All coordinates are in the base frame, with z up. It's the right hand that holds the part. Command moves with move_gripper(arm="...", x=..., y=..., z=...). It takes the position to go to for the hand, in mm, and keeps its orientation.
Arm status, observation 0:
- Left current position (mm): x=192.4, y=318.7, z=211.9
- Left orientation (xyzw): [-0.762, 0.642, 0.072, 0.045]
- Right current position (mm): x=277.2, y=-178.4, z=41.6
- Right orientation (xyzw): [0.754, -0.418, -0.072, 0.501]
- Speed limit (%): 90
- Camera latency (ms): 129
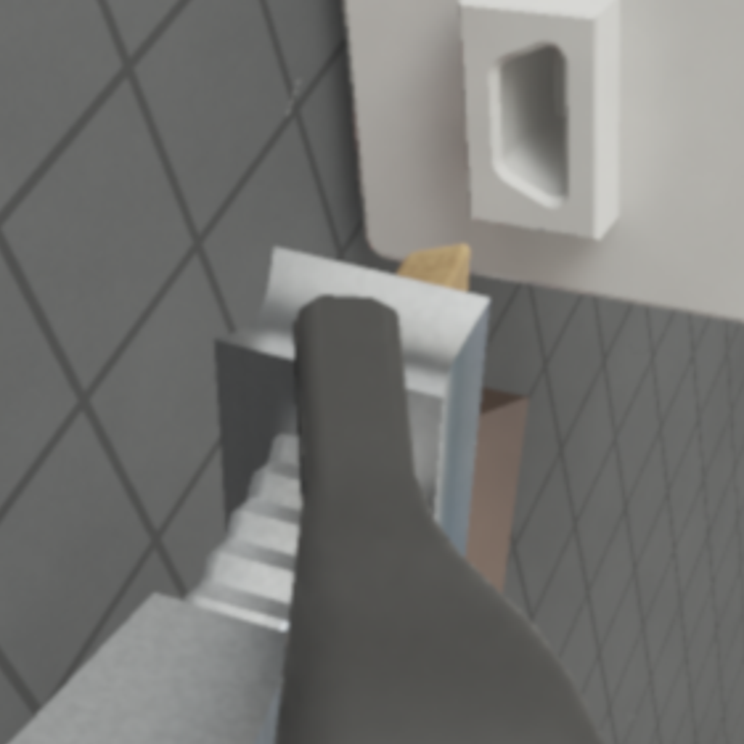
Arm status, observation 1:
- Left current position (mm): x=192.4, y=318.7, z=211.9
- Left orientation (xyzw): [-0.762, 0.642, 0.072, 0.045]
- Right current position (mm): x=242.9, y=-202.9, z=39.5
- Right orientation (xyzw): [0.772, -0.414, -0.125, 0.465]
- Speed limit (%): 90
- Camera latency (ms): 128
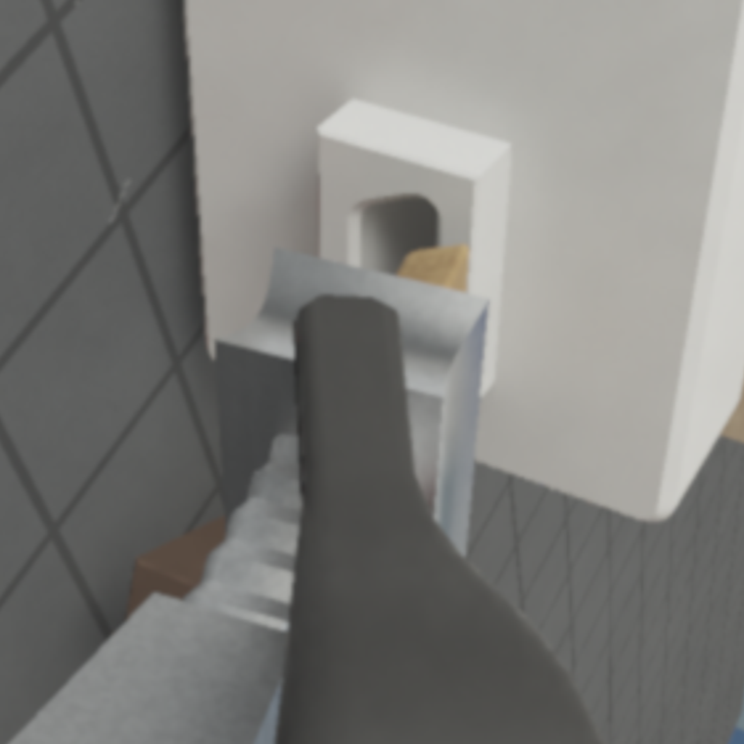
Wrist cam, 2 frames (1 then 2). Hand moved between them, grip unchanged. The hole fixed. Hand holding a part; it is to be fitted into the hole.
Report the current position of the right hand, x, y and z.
x=242.9, y=-202.9, z=39.5
